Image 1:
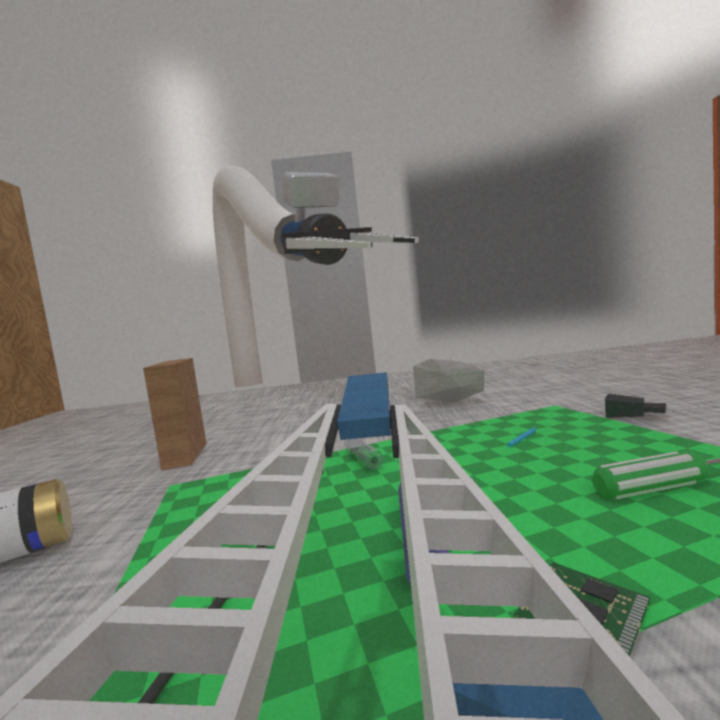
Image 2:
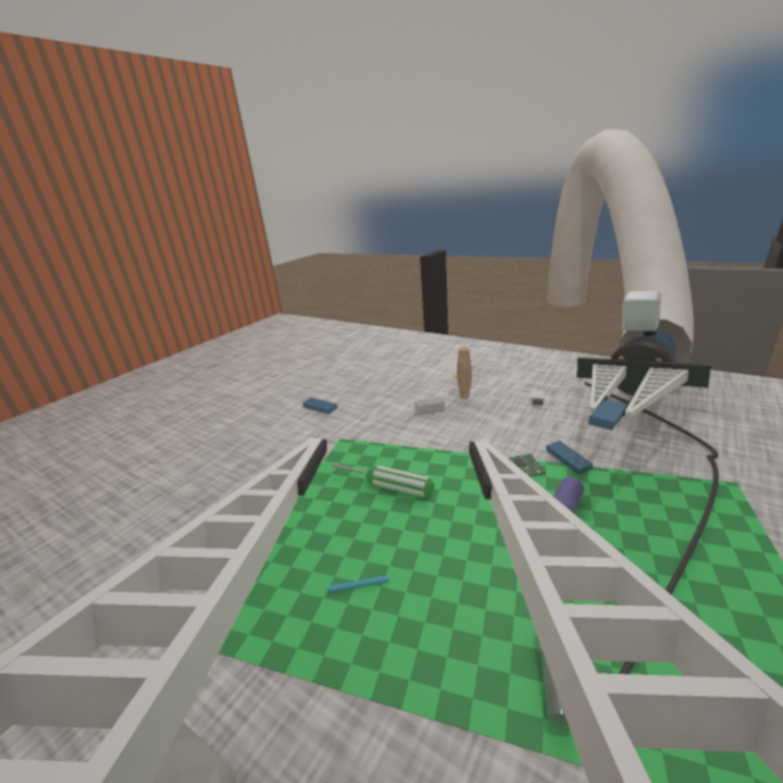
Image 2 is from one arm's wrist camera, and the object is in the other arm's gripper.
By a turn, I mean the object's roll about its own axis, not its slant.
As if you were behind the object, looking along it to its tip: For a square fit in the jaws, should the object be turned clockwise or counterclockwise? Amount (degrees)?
7.1° clockwise

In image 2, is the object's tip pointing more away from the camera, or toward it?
toward
